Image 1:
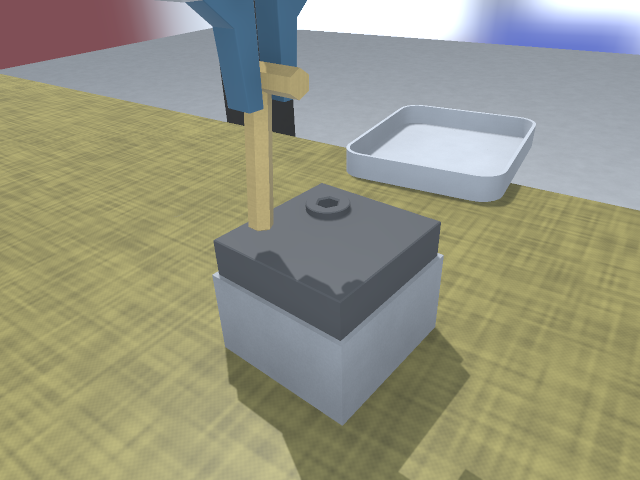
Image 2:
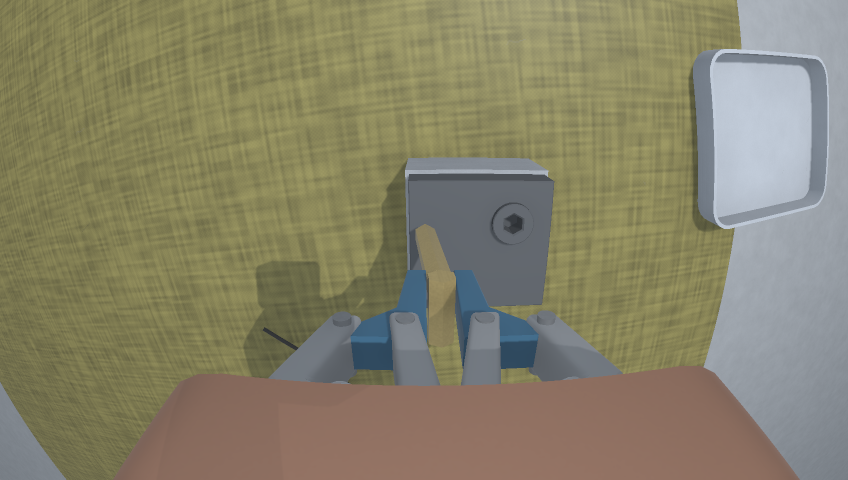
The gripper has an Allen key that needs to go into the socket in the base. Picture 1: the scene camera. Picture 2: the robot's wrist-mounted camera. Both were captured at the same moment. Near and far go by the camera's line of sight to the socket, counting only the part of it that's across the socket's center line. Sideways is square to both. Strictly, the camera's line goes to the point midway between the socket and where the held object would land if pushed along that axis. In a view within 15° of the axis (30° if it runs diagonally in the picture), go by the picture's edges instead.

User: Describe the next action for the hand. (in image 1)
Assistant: Tilt the Allen key's tail end 3.8° left and 3.9° to the near side, pivoting on its tip. Shift the Allen key 26.0 mm right and 28.7 mm to the far side. Then push it straight in.
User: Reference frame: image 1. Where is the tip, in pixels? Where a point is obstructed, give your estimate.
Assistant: (261, 226)
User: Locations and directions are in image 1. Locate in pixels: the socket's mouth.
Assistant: (327, 201)
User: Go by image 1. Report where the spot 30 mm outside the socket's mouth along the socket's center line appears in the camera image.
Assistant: (326, 131)
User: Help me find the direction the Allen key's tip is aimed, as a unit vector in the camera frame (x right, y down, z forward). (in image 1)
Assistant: [-0.03, 0.89, 0.46]
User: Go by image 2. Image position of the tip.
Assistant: (424, 233)
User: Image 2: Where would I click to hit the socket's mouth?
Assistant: (513, 224)
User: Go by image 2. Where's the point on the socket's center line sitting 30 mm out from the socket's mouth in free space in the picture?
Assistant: (530, 250)
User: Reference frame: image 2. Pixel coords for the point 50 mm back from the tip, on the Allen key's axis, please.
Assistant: (440, 288)
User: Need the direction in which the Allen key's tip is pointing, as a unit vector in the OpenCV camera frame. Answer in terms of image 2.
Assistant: [-0.09, -0.34, 0.94]
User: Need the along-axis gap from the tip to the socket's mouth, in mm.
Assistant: 6.5 mm
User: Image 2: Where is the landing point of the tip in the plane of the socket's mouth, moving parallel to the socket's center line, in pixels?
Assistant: (424, 228)
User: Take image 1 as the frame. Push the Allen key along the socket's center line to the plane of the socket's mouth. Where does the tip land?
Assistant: (262, 242)
